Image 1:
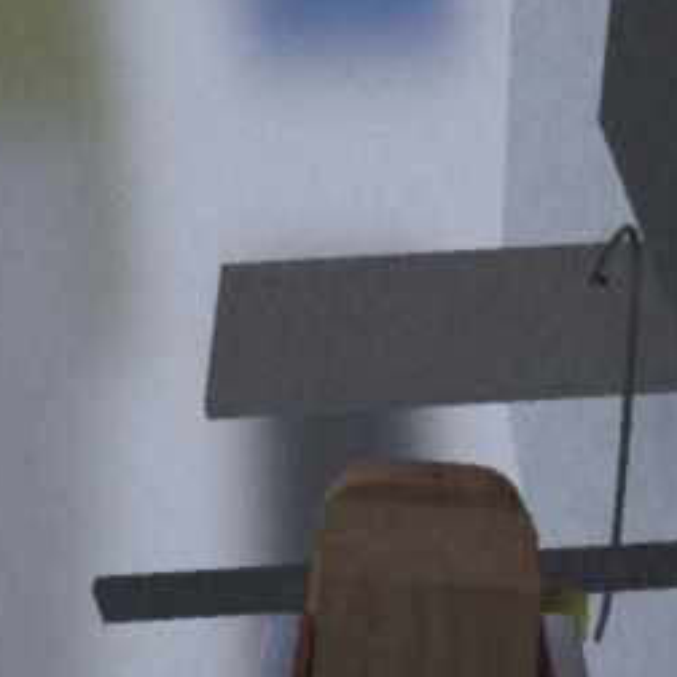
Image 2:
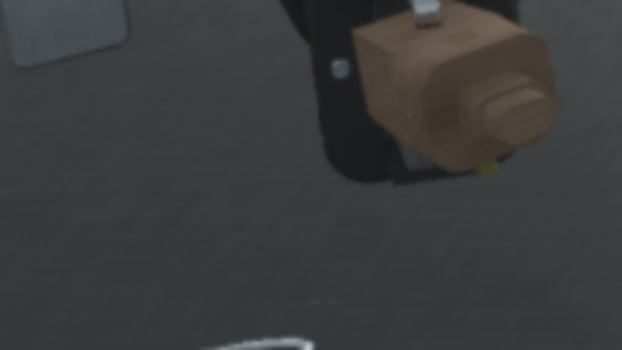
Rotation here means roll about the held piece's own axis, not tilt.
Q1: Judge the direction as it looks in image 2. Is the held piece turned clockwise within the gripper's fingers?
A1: No
